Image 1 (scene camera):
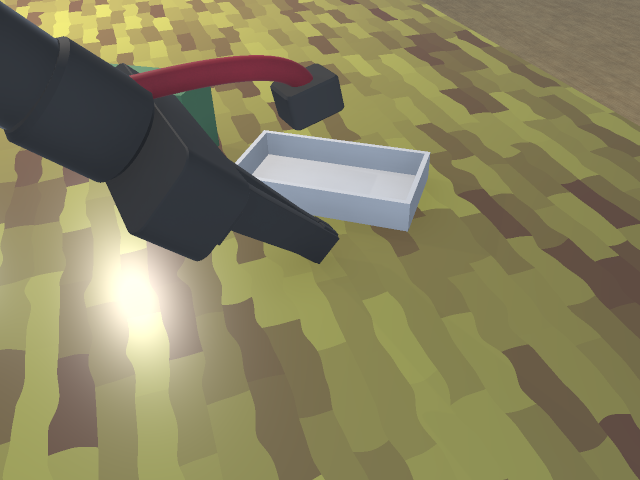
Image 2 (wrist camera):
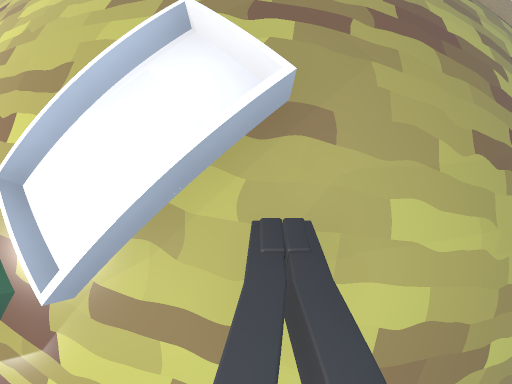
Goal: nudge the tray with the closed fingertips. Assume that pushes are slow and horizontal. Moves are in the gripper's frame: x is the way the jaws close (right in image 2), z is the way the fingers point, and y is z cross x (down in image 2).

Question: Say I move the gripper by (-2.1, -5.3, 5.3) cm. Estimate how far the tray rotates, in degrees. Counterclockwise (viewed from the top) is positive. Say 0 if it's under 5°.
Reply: 23

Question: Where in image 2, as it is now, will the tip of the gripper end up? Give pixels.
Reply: (230, 76)

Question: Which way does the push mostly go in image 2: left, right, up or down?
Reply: up

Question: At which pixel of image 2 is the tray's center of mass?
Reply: (117, 137)
